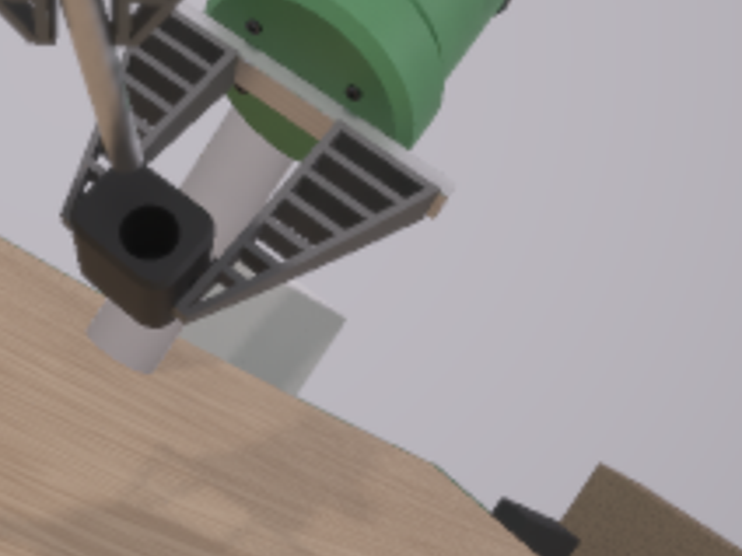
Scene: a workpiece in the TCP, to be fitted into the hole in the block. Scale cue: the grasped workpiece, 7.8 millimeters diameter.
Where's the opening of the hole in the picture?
x=149, y=232
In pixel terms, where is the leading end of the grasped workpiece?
x=126, y=158
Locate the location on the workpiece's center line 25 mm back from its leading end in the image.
x=110, y=103
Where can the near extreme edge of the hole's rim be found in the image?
x=150, y=260
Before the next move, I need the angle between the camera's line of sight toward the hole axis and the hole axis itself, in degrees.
24°
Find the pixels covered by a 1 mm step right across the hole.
4.3
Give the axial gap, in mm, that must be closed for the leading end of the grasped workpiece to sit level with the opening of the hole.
9 mm
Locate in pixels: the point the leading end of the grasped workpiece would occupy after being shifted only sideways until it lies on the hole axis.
x=149, y=216
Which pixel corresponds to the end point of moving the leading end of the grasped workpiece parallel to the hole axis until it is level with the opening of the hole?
x=127, y=176
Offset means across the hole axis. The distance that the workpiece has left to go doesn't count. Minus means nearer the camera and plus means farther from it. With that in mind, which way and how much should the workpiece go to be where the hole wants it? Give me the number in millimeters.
-15 mm
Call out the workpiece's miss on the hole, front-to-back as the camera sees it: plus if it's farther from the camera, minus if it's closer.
+15 mm
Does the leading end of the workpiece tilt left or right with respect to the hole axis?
right
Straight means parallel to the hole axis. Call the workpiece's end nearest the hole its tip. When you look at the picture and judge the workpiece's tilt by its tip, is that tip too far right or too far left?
The tip is too far right.
